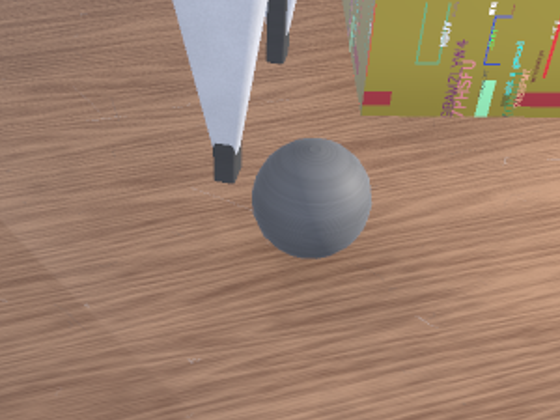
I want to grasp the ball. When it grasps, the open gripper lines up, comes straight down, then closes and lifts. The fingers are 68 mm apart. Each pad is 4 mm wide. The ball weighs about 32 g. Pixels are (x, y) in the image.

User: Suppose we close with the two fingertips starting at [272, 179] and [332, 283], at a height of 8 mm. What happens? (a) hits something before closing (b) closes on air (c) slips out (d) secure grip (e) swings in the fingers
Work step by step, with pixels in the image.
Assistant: Way in: clear.
The fingers overlap it by 38 mm from their tips.
Width at the pads: 46 mm
Once gripped, the pads press on it head-on.
Weight: about 32 g
Center of mass: [311, 198], 3 mm horizontally from the middle of where it's gripped
The pads can hold that.
Answer: d
